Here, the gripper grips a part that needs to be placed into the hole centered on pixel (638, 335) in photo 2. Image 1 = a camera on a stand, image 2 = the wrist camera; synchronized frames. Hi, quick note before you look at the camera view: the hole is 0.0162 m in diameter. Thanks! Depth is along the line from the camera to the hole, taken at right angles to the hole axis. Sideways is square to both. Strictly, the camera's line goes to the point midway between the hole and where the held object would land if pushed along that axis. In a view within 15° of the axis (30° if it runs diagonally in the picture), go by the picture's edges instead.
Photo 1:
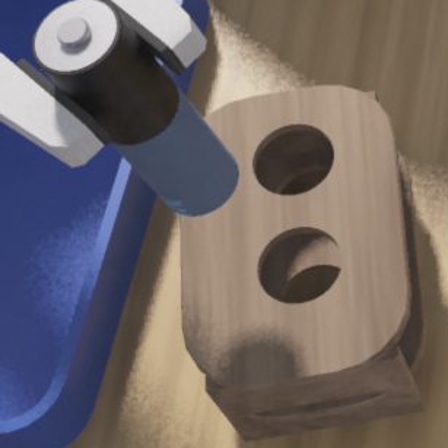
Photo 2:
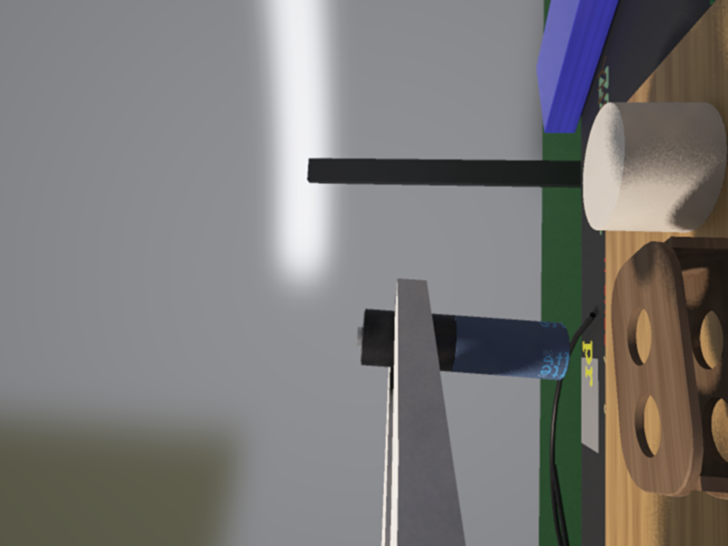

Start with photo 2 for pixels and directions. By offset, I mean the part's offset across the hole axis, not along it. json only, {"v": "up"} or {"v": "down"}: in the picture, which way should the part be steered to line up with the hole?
{"v": "up"}
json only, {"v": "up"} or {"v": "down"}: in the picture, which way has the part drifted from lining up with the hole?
{"v": "down"}
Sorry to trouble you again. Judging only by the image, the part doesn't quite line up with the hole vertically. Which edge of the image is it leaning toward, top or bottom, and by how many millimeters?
Bottom, 5.0 mm
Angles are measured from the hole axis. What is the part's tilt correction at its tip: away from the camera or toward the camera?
The tip needs 6° toward the camera.
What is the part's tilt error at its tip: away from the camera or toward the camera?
The tip is off by 6° away from the camera.
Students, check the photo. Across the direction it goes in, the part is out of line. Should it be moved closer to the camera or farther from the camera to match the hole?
Farther
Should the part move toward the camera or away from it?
away
